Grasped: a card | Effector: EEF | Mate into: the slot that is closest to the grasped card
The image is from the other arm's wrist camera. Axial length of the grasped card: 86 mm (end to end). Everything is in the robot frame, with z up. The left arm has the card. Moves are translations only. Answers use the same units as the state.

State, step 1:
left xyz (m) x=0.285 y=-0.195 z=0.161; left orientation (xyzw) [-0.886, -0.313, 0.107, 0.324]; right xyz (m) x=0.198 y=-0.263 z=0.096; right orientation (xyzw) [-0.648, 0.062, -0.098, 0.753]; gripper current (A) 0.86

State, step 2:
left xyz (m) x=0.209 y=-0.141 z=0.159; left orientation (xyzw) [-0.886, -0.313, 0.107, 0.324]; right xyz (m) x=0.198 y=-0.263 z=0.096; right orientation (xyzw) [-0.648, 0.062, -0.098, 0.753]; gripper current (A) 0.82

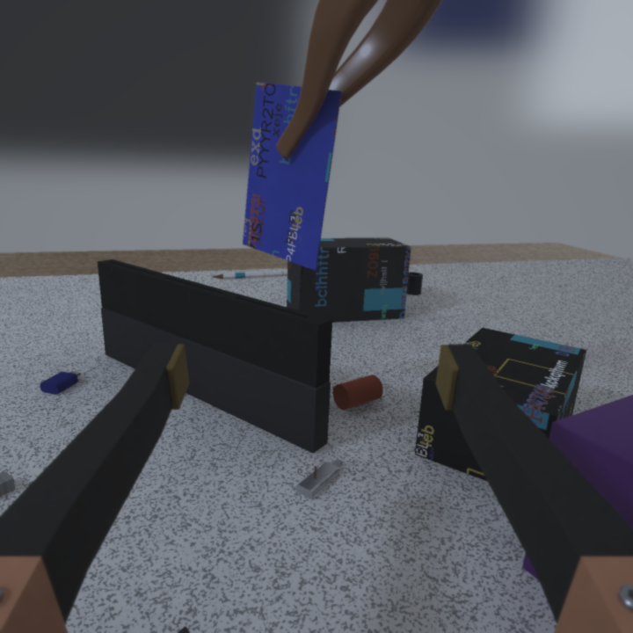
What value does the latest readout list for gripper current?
0.82 A
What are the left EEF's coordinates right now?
x=0.209 y=-0.141 z=0.159
